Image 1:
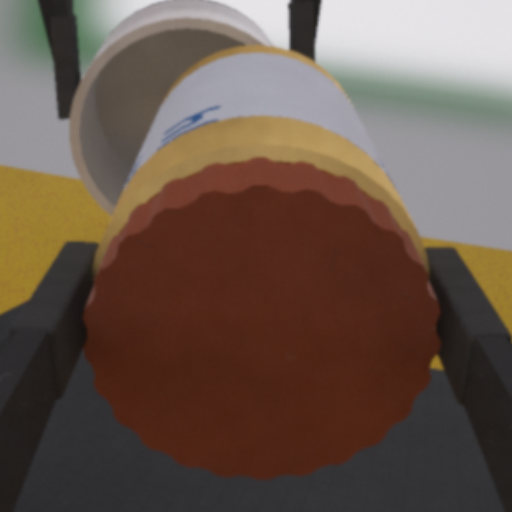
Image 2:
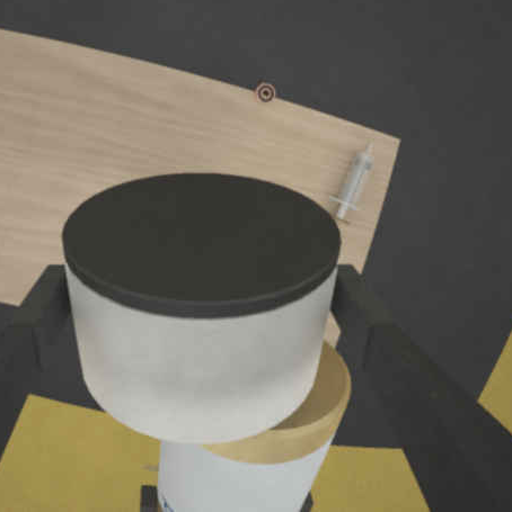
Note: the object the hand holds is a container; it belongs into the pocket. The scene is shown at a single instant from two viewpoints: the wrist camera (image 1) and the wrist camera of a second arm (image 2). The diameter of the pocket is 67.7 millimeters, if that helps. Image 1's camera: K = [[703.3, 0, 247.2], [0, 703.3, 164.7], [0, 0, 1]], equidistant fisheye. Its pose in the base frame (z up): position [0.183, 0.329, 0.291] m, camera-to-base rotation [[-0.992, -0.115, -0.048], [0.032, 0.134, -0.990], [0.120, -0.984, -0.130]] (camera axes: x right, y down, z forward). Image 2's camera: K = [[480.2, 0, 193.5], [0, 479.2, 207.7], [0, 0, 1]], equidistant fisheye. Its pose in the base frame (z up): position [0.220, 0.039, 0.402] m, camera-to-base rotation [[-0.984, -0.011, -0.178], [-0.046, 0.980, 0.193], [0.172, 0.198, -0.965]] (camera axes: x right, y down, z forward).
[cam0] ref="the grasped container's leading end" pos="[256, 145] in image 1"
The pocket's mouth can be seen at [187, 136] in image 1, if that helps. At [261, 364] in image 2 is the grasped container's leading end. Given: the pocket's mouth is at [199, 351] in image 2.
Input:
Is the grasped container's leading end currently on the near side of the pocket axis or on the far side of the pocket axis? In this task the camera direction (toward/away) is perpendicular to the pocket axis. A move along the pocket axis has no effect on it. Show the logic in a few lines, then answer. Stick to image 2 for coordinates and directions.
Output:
Image 2: leading end at [261, 364], pocket at [199, 351]
Image 1: leading end at [256, 145], pocket at [187, 136]
Let g be the gap along the axis, d the offset away from image 2's camera, and s the offset to the right in image 2
s ≈ 20.4 mm
In image 2 it looks 4.3 mm out along the axis: 0.74 g - 0.66 d + 0.06 s = 4.3
In image 1 it looks 2.9 mm out along the axis: 0.32 g + 0.93 d - 0.16 s = 2.9
Solving: g = 7.7 mm, d = 4.0 mm
Final answer: far side
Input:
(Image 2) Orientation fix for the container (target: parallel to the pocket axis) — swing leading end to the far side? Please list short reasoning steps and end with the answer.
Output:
Leading end at [261, 364]
50 mm back along its center line: [239, 455]
If it were straight, that would be at [249, 452]
The difference has a component of 3.4 px to the near side
At about 1.95 px/mm, that's 3.4 / 1.95 = 1.7 mm
Its rear end leans asin(1.7 / 50) = 2° that way, so its leading end points to the far side
Final answer: no
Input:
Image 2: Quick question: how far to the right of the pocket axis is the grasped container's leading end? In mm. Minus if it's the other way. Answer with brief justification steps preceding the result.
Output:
Leading end at [261, 364], pocket at [199, 351]
Gap along the axis ≈ 7.7 mm
Pushed straight in, it lands at [263, 347]
Its miss has a component of 64.1 px right
Scale that way ≈ 3.15 px/mm
Offset = 64.1 / 3.15 = 20.3 mm
Final answer: 20.3
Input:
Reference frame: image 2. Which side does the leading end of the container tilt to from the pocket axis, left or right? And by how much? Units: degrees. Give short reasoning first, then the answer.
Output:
Leading end at [261, 364]
50 mm back along its center line: [239, 455]
If it were straight, that would be at [249, 452]
The difference has a component of 10.0 px left
At about 2.52 px/mm, that's 10.0 / 2.52 = 4.0 mm
Its rear end leans asin(4.0 / 50) = 5° that way, so its leading end points right
Final answer: right, 5 degrees
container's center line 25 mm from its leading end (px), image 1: [257, 174]
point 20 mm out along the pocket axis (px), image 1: [187, 158]
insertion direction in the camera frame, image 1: [-0.08, -0.36, 0.93]
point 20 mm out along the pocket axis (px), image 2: [198, 393]
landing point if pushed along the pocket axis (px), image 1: [254, 137]
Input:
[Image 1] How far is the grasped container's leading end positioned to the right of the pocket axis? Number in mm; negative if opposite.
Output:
20.5
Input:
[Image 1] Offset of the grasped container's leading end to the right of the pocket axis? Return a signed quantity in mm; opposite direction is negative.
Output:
20.5
